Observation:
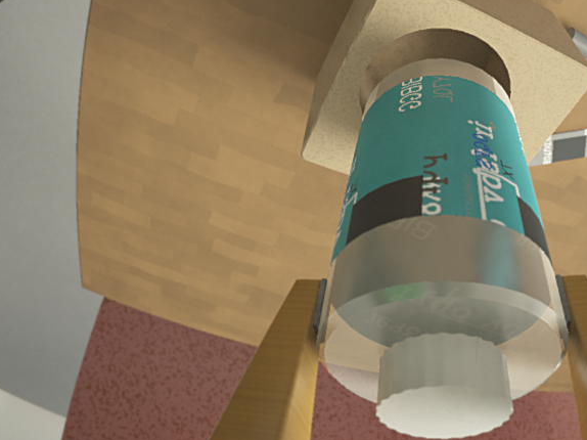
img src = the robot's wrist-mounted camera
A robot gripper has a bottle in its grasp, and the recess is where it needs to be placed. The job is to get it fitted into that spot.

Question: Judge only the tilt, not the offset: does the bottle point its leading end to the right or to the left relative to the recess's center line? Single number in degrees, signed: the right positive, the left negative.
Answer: 4
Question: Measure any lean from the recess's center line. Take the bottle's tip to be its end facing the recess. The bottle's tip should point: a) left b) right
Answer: a
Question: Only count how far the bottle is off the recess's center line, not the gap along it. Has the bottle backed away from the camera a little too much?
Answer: Yes
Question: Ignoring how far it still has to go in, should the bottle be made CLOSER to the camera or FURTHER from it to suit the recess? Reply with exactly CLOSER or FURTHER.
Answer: CLOSER
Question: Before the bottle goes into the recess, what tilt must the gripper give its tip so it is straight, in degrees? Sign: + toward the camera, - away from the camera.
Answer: +5°
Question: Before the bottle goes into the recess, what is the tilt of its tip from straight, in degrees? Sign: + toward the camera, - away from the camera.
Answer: -5°
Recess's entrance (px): (436, 97)
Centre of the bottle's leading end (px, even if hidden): (438, 124)
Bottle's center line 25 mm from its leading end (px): (439, 165)
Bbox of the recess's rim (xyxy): [359, 28, 510, 156]
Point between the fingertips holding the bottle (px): (441, 289)
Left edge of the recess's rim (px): (361, 109)
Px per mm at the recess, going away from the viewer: 2.2
